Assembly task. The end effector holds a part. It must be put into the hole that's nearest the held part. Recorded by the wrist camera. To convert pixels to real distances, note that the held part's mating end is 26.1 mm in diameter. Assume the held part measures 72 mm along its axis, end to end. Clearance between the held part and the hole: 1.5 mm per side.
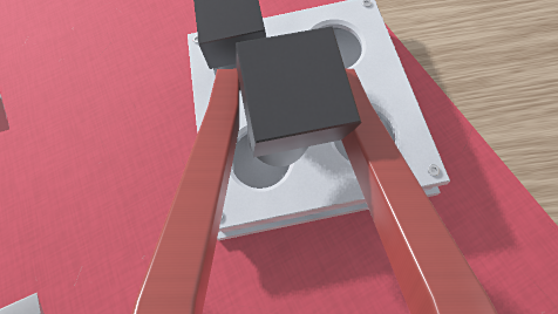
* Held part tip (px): (278, 134)
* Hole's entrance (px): (259, 155)
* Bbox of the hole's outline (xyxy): [229, 126, 290, 187]
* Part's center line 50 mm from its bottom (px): (289, 101)
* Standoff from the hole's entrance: 27.1 mm
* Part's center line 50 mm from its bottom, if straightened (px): (266, 82)
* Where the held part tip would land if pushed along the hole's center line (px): (282, 154)
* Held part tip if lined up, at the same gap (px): (252, 136)

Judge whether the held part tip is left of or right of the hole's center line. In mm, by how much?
Right, 10.5 mm

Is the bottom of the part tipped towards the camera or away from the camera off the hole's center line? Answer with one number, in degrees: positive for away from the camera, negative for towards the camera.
+9.7

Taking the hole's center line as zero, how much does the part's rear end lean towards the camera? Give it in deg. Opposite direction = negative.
+9.7

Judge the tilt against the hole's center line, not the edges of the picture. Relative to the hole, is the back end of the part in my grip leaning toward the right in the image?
Yes

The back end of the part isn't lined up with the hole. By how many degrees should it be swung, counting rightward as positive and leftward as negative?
-5.8°
